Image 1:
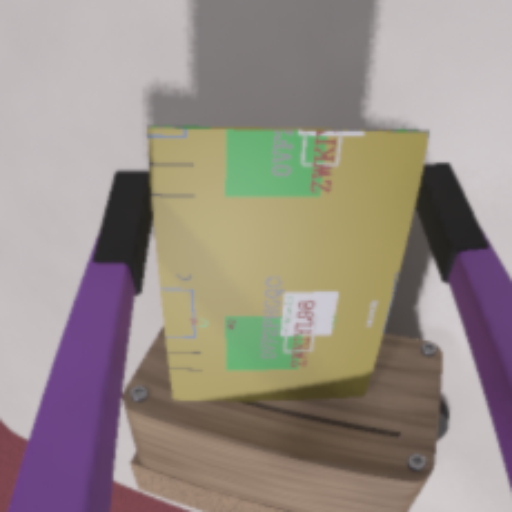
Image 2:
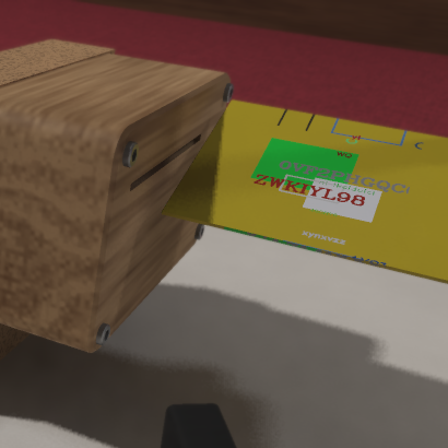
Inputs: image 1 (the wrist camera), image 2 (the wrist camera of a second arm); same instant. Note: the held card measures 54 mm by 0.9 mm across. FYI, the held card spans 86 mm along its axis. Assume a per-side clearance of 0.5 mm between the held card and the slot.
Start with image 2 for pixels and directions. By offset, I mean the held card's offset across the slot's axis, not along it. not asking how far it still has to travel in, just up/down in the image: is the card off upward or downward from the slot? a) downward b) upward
b
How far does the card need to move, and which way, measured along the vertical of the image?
3.1 mm toward the bottom
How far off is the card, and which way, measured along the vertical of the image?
3.1 mm toward the top
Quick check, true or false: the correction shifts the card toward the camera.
True
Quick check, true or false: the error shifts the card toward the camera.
False
